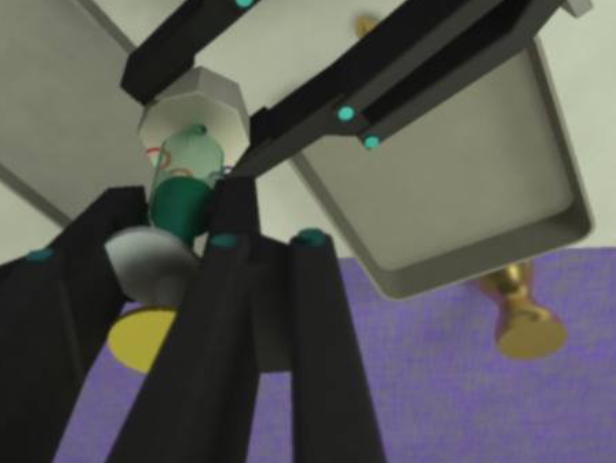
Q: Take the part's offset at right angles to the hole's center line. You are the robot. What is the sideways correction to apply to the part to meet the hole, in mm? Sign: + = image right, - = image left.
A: +1 mm
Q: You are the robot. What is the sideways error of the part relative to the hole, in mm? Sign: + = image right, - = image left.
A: -1 mm
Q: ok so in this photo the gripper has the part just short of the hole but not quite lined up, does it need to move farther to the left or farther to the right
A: farther to the right
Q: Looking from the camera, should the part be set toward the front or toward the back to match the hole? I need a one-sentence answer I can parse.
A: It should be set toward the back.
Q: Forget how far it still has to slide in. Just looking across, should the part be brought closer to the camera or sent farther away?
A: farther away
